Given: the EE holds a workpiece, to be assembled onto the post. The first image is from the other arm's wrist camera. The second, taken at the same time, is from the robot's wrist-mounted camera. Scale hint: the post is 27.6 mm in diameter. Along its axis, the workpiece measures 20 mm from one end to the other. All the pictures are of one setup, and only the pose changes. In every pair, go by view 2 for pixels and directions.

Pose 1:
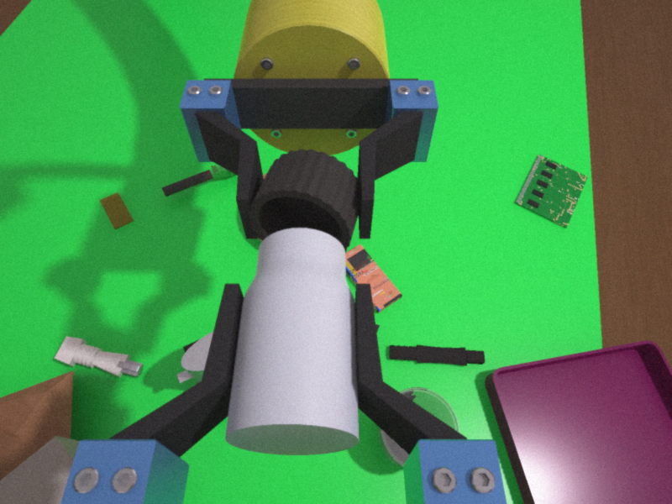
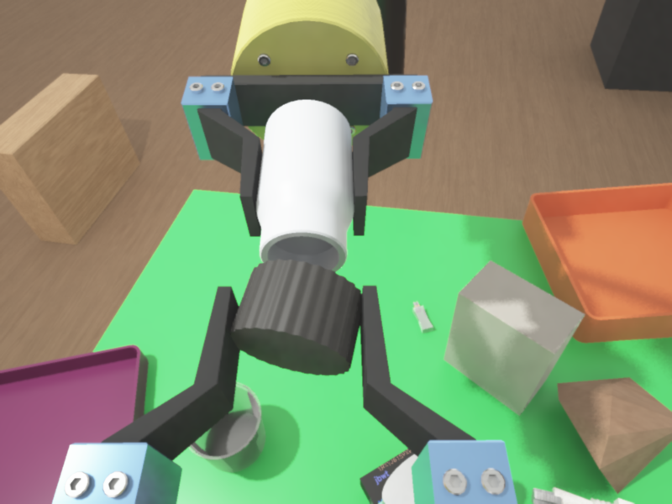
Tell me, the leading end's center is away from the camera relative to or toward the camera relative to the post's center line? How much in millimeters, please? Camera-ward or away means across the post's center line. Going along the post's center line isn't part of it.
away, 1.5 mm
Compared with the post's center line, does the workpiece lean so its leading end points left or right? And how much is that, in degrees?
right, 13°
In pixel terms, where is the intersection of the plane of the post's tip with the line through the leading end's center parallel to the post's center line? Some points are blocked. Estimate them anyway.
[308, 260]
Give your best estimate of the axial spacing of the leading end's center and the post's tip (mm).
10.8 mm

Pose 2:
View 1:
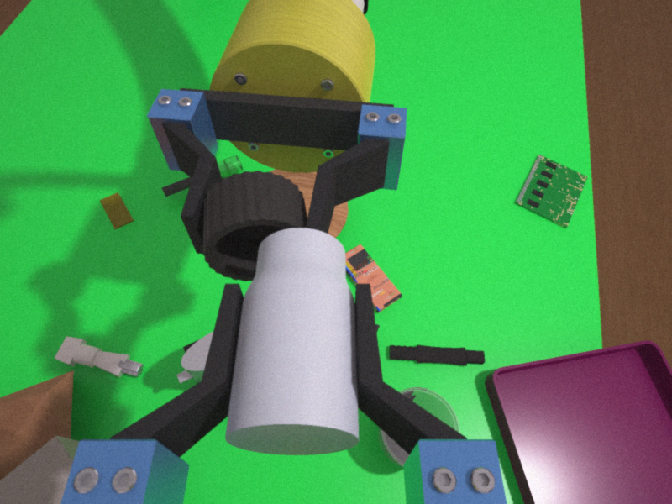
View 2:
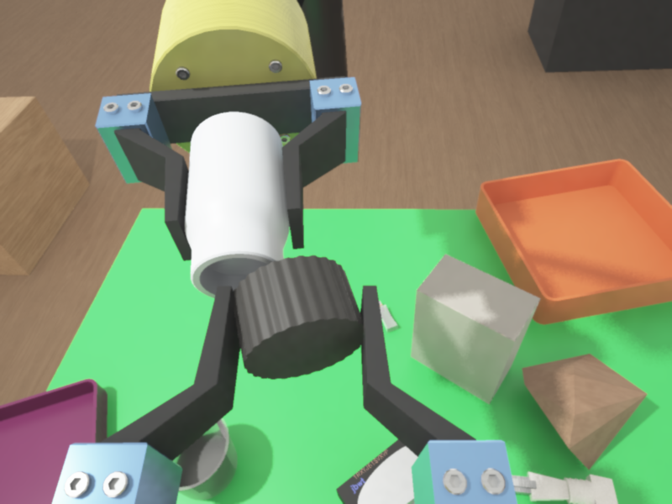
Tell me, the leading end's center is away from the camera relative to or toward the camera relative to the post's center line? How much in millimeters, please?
away, 3.0 mm
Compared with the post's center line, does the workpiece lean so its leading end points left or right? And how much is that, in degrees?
left, 9°
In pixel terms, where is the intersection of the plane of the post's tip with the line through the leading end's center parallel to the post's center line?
[289, 282]
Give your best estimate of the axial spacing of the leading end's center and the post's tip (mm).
3.2 mm
